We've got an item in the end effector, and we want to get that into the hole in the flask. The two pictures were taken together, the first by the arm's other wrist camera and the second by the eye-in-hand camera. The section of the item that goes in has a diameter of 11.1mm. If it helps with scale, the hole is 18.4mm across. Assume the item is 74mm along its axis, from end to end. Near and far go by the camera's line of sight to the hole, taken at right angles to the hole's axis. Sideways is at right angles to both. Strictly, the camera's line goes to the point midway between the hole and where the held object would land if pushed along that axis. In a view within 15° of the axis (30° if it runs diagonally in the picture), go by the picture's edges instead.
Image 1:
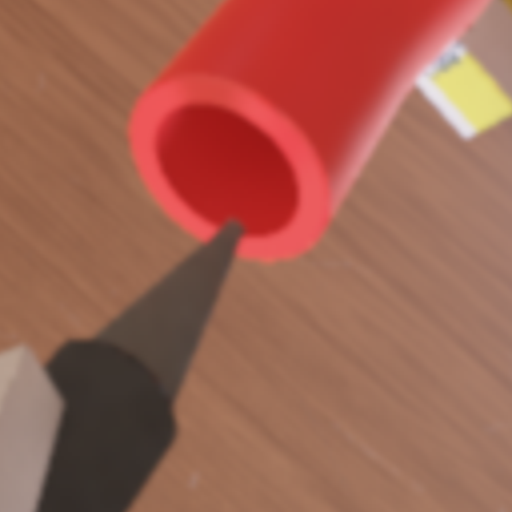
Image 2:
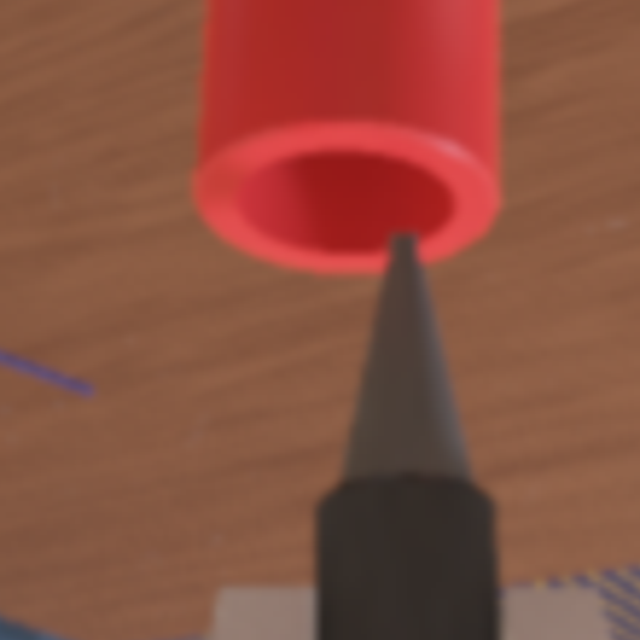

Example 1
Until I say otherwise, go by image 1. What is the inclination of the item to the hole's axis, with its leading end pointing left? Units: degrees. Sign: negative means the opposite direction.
-1
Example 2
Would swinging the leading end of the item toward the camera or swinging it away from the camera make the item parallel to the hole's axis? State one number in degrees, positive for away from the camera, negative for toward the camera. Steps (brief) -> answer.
Leading end at (236, 227)
30 mm back along its center line: (69, 458)
If it were straight, that would be at (83, 454)
The difference has a component of 12.6 px away from the camera
At about 5.81 px/mm, that's 12.6 / 5.81 = 2.2 mm
Its rear end leans asin(2.2 / 30) = 4° that way, so its leading end points toward the camera
Answer: 4
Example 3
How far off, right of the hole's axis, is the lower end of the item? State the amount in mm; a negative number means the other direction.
4.5
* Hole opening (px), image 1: (225, 171)
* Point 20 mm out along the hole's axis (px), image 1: (130, 303)
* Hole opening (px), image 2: (346, 205)
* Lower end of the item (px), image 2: (404, 237)
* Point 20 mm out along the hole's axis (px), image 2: (340, 428)
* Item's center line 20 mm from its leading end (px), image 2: (406, 472)
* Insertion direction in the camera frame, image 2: [0.02, -0.93, 0.36]
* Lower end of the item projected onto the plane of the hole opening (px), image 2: (404, 200)
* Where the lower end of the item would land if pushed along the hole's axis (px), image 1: (251, 206)
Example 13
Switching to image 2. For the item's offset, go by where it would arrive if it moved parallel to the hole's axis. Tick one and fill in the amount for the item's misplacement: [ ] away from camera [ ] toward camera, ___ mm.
Toward camera, 1.1 mm
